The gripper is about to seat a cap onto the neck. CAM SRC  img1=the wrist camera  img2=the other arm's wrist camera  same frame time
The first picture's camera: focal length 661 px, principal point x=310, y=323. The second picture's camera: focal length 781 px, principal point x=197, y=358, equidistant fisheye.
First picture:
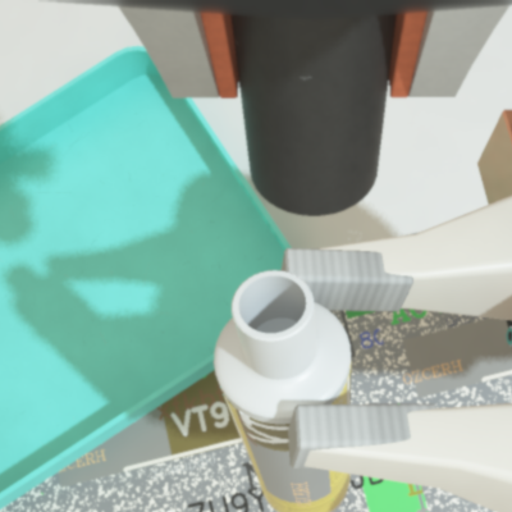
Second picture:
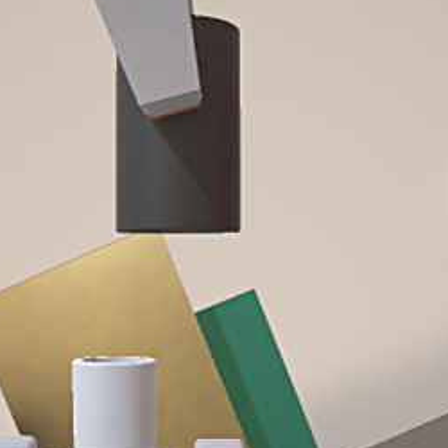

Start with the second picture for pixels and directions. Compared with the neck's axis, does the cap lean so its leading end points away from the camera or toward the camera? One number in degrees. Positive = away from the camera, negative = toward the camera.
3

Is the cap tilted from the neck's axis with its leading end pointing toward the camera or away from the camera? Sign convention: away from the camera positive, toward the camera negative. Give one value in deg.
3

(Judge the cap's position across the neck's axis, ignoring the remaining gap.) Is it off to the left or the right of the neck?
right

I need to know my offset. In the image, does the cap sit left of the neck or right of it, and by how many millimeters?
Right of it, 10.1 mm

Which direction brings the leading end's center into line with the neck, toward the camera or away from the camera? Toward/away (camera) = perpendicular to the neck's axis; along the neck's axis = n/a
Away

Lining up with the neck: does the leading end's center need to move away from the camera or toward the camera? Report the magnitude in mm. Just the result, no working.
Away, 9.1 mm

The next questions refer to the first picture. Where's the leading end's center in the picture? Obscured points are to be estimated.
x=313, y=167

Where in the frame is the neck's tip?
x=272, y=303

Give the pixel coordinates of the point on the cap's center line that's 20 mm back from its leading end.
x=313, y=51

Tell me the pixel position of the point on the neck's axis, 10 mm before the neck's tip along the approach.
x=265, y=269

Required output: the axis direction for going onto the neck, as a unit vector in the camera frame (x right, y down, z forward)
[0.05, 0.50, 0.87]

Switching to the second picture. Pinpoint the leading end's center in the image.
x=178, y=232

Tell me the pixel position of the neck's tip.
x=114, y=359

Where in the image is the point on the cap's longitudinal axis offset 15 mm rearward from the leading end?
x=178, y=134

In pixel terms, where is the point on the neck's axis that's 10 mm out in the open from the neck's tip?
x=114, y=298

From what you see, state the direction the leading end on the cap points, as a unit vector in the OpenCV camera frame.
[0.00, 0.99, 0.13]

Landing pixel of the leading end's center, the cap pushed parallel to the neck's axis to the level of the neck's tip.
x=178, y=364

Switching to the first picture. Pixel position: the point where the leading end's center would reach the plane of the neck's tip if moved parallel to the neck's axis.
x=319, y=248
